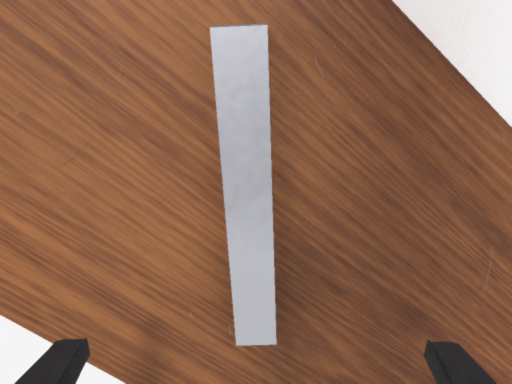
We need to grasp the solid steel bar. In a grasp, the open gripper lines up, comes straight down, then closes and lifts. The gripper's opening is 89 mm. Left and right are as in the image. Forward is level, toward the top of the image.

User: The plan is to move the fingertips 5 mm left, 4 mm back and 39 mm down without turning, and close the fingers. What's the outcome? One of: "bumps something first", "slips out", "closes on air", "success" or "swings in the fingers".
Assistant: closes on air

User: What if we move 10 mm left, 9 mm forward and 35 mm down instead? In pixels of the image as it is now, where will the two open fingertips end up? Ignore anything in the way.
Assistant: (95, 245) and (360, 246)

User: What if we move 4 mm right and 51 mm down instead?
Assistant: (151, 243) and (384, 244)

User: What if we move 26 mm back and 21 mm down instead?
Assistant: (126, 354) and (388, 356)
